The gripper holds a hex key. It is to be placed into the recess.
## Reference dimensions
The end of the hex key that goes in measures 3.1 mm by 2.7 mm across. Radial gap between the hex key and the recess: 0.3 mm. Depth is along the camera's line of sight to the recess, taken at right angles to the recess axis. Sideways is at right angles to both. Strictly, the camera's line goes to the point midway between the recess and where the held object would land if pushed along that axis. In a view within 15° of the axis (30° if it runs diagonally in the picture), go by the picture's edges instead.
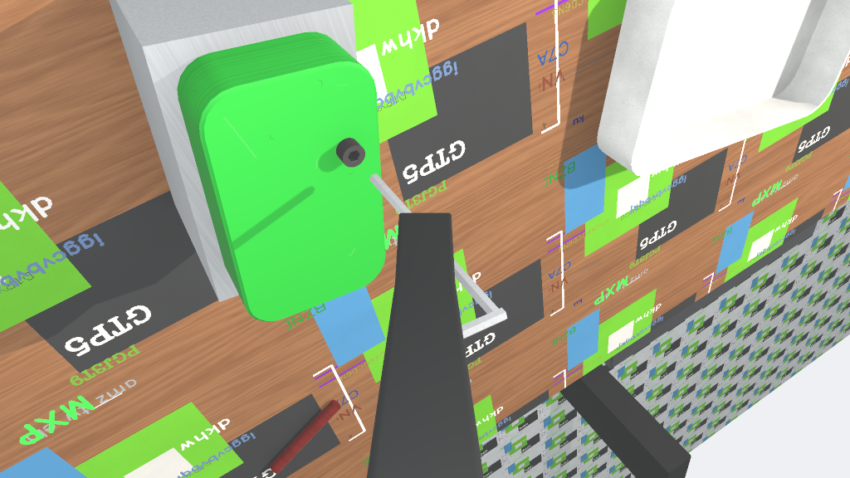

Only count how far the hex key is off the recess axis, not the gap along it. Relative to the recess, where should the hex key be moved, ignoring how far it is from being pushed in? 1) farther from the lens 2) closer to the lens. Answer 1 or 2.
2

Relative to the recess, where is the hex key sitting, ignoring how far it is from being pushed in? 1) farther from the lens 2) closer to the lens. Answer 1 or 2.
1
